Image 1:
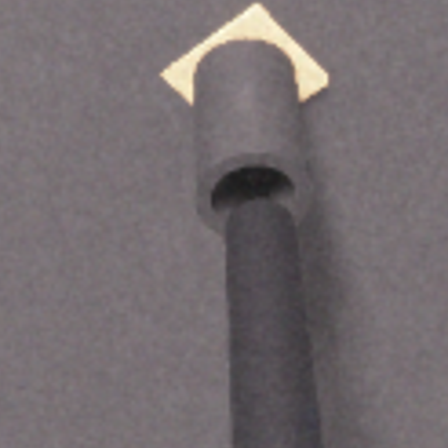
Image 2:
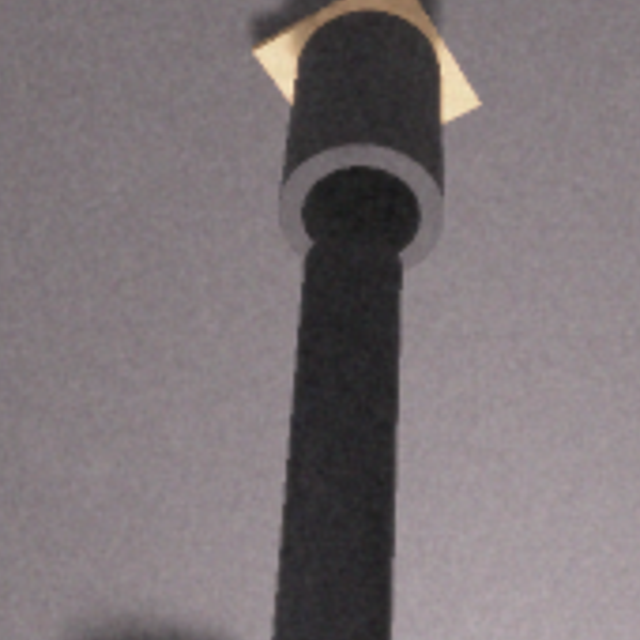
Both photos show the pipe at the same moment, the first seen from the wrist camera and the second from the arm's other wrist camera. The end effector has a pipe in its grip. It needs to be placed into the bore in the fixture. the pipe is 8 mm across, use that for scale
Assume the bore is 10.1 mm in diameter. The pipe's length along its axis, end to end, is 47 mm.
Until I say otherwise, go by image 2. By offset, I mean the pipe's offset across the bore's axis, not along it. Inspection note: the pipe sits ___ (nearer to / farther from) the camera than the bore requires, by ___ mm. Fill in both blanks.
Farther from, 0.7 mm
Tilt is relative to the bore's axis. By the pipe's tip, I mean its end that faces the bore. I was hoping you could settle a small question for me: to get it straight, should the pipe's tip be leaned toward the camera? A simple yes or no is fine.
No
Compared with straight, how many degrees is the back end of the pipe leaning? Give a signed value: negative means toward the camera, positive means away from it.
+10°
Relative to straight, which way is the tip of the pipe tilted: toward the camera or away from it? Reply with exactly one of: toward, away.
toward
